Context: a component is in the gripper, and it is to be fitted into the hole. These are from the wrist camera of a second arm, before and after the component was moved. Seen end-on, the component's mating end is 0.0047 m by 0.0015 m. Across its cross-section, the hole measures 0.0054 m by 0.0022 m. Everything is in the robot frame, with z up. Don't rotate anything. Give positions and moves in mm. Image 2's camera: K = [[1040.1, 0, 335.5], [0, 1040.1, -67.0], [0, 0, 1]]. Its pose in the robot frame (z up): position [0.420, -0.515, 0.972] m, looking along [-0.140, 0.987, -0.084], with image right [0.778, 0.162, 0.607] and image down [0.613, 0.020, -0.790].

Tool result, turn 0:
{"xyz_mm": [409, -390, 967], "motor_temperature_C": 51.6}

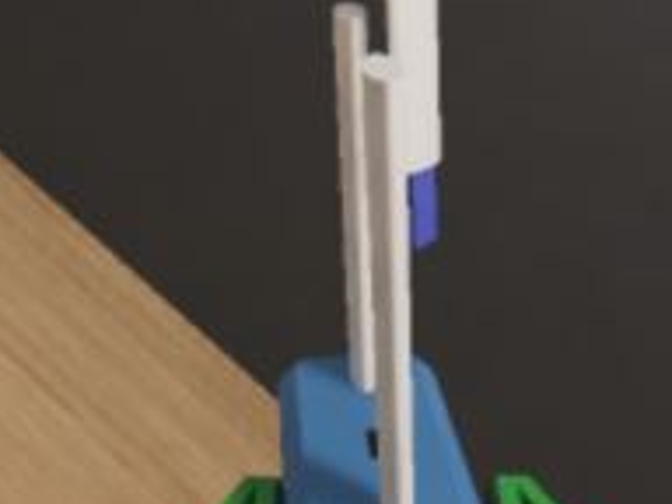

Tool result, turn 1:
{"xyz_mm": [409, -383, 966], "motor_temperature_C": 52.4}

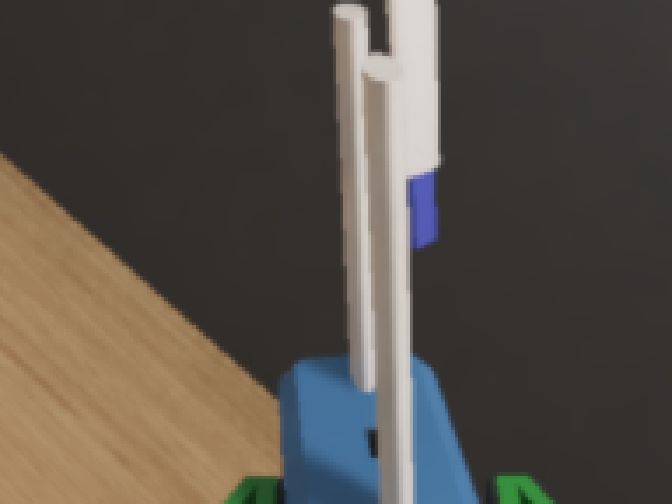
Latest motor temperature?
52.4 C
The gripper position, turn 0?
[409, -390, 967]
